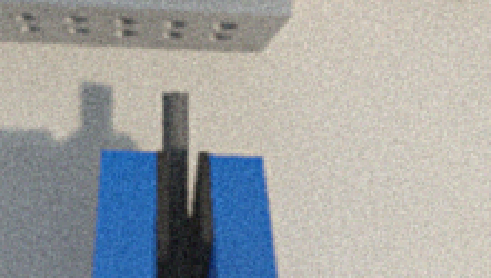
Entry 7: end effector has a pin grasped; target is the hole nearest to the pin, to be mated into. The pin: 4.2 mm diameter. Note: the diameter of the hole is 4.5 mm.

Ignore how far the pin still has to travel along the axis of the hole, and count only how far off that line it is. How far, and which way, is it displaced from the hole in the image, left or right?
1.0 mm right
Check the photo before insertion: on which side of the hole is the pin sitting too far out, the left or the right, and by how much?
The right, 1.0 mm
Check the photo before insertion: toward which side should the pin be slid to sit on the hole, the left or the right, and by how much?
The left, 1.0 mm
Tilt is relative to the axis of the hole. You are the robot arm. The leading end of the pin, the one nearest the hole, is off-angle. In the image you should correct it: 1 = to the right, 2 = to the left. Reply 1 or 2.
1
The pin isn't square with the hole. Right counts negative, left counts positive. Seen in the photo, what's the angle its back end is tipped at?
-2.4°
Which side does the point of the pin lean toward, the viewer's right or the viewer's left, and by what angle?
The viewer's left, 2.4°
